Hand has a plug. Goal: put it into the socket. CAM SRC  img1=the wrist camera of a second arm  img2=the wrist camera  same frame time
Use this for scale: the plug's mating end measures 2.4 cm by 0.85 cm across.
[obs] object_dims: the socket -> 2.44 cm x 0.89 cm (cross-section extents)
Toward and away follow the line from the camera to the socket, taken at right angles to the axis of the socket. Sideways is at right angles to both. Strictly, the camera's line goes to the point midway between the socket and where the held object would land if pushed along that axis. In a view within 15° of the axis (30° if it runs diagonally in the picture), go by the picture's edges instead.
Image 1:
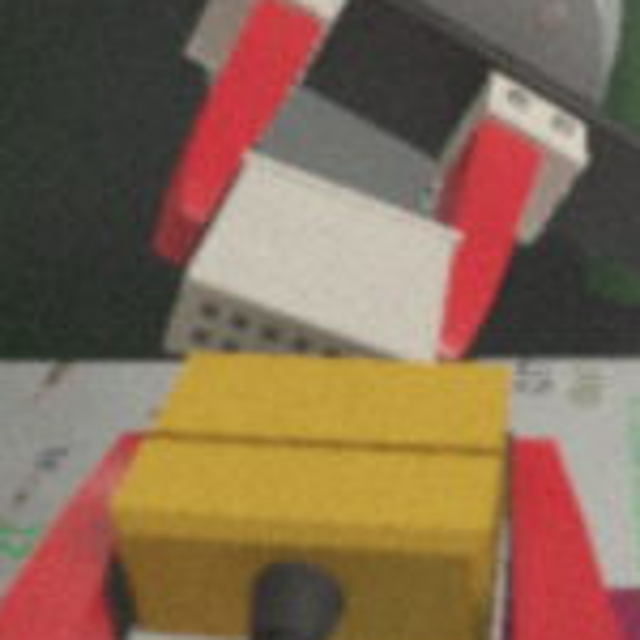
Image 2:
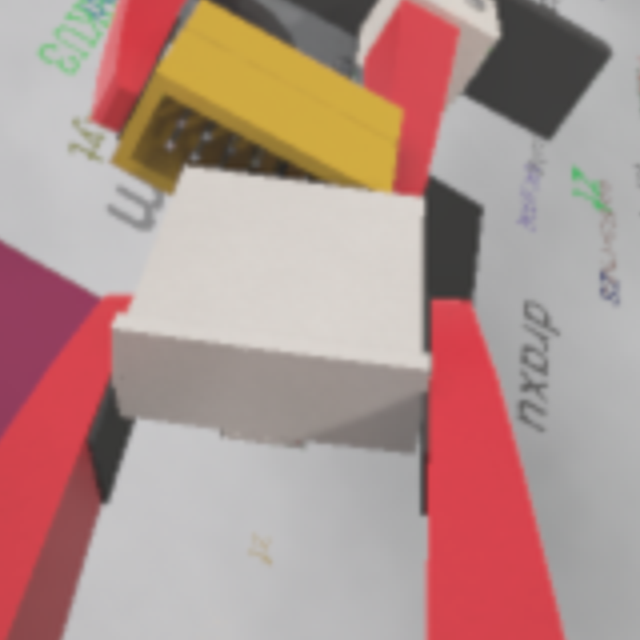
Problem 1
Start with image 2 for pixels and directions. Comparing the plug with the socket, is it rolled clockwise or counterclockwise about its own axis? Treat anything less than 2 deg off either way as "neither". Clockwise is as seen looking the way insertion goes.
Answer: Counterclockwise
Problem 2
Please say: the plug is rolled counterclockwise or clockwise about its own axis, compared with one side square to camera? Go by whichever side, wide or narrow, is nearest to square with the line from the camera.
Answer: Counterclockwise
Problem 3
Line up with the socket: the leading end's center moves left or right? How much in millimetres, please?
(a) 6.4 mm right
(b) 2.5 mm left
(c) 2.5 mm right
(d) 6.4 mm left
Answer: d
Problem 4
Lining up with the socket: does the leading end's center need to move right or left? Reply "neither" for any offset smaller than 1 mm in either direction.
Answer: Left
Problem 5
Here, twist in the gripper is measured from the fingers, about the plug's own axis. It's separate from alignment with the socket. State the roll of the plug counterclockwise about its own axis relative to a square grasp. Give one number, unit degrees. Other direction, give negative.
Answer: -8
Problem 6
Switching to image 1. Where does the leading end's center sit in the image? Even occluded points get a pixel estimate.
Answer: (296, 358)
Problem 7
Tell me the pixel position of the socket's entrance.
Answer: (350, 419)
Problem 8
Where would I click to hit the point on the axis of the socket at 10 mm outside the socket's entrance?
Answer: (367, 362)
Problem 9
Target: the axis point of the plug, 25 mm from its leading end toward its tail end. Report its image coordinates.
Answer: (335, 240)
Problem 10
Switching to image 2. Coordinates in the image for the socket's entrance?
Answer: (247, 180)
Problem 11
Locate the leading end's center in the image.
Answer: (299, 217)
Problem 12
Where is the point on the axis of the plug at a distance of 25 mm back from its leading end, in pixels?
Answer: (271, 366)
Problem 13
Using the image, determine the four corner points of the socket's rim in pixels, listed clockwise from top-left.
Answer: (163, 92), (367, 203), (327, 263), (129, 158)
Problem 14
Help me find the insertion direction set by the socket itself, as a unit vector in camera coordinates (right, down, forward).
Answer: [0.00, -0.48, 0.88]
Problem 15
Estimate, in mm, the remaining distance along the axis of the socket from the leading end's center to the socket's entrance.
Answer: 6.0 mm
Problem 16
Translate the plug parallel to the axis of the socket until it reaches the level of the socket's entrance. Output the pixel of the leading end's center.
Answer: (307, 189)
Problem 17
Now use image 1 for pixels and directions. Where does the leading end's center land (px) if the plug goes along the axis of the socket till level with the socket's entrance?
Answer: (282, 392)
